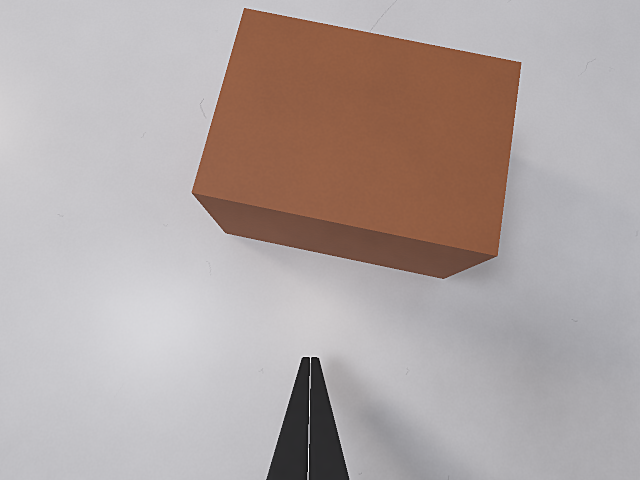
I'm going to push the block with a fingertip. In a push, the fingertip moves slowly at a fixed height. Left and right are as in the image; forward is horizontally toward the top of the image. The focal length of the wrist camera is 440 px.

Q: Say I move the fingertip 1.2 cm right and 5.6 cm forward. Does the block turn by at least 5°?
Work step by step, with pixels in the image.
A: The push goes from (310, 369) to (351, 173).
In the image, it goes mostly up.
The center of mass is at (354, 158). Projected to the push's height, it's at (353, 166).
The push's line passes through the center of mass.
Pushing up, through the center of mass, slides it with almost no turn.
Answer: No.
